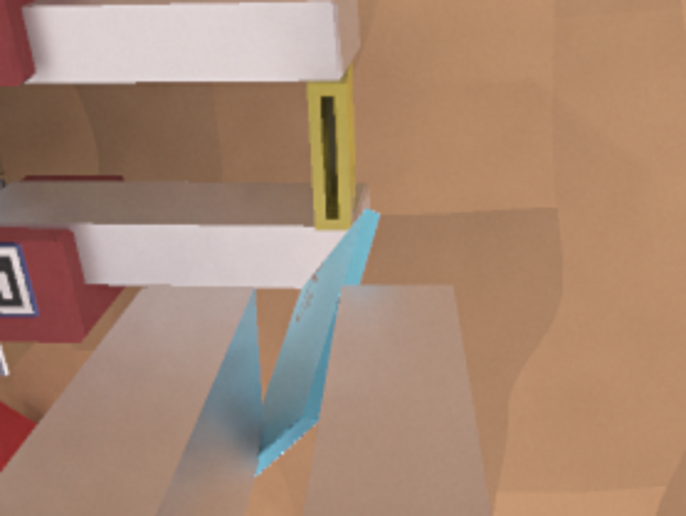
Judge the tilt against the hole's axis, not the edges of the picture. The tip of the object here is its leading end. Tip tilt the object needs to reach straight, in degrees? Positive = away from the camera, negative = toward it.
+26.3°

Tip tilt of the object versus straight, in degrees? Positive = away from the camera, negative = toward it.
-26.3°

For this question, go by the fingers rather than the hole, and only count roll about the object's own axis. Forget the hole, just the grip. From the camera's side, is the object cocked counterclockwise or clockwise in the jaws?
clockwise

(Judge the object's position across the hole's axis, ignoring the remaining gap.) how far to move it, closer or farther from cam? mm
farther, 2 mm

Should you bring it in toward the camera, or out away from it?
Out away from it

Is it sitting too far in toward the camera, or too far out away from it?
Too far in toward the camera

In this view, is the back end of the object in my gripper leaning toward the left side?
Yes

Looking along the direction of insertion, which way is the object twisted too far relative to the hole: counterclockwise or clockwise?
clockwise

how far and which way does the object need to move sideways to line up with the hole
4 mm left

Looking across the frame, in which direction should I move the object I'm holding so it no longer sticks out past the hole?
To the left.

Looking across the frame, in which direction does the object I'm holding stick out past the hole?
To the right.
